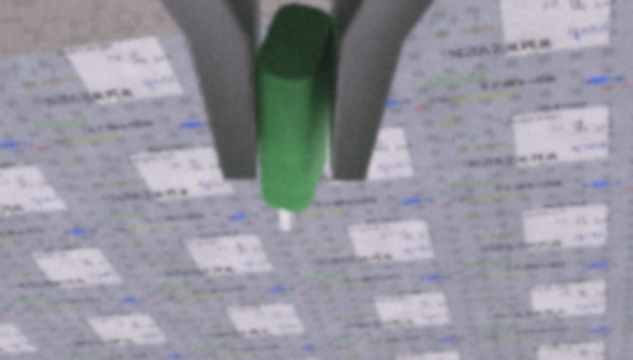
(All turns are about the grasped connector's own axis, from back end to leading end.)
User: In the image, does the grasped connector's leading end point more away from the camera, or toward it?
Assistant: away

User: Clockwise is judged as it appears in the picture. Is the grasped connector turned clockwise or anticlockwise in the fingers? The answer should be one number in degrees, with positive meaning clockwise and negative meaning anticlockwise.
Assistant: +17.2

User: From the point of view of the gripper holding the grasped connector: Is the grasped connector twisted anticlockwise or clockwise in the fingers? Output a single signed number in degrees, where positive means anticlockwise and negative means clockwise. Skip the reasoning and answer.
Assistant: -17.2

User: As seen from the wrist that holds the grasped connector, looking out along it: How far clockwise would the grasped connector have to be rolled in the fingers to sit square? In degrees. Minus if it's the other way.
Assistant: -17.2
